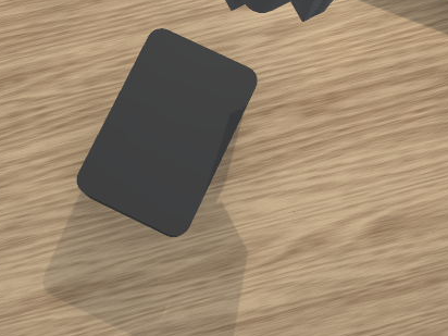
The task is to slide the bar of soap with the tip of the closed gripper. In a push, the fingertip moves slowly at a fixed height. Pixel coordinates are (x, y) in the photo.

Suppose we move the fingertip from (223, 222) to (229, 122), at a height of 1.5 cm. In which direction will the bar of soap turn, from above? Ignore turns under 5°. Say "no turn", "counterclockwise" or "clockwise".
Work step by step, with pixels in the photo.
In the photo, it goes mostly up.
The center of mass is at (167, 135).
The push's line passes right of the center of mass.
Pushing up, right of the center of mass, turns it counterclockwise.
Answer: counterclockwise
